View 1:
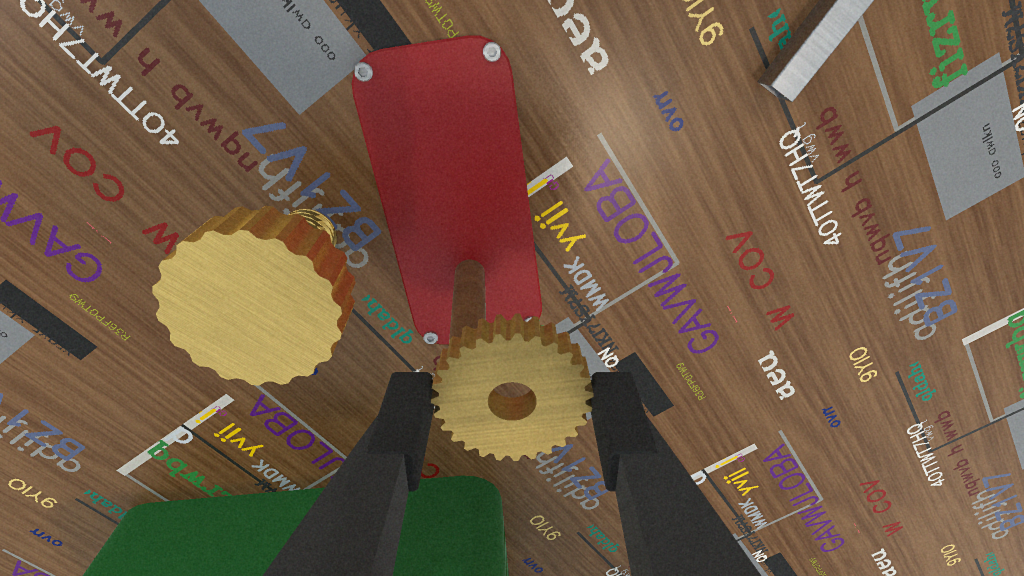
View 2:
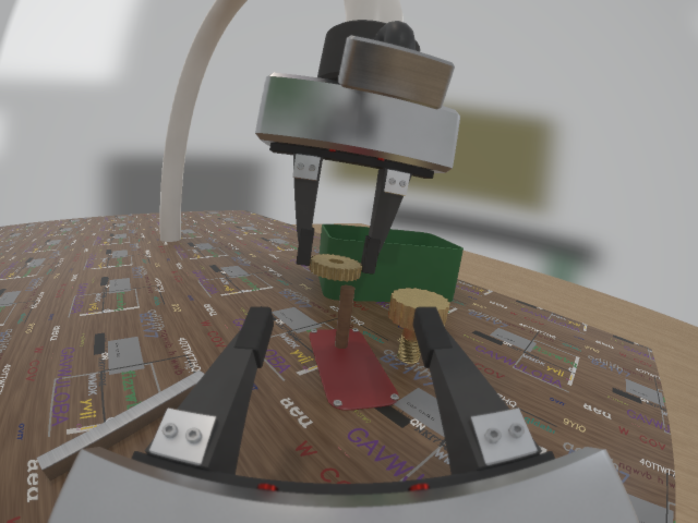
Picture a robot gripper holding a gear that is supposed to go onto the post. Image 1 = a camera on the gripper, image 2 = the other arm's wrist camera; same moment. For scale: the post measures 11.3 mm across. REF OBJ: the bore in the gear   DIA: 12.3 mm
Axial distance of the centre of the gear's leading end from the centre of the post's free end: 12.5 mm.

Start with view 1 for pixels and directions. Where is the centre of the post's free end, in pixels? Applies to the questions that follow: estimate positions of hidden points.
(467, 357)
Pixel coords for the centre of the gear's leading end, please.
(512, 379)
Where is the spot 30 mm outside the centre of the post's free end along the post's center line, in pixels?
(465, 431)
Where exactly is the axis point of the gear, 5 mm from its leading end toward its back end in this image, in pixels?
(512, 391)
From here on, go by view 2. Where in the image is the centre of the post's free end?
(347, 287)
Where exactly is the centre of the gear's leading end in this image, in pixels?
(334, 272)
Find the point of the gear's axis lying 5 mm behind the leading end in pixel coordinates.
(335, 266)
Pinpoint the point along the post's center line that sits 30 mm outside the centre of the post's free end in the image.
(351, 251)
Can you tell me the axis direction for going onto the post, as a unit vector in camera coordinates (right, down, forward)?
[-0.10, 0.96, 0.25]
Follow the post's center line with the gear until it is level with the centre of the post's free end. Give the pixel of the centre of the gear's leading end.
(333, 287)
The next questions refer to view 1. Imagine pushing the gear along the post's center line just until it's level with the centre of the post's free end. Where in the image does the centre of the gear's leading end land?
(509, 352)
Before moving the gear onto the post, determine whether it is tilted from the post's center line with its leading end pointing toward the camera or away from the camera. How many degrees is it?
0°
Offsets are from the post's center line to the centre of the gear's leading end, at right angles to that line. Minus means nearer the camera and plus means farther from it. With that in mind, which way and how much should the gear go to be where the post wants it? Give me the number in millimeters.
+1 mm
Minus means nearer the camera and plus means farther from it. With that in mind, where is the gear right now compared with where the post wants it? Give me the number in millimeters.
-1 mm
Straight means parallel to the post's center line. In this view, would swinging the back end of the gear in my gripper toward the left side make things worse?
Yes
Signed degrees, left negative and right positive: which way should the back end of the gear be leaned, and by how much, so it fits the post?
+3°
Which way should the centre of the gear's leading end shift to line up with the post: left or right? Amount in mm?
Left, 12 mm
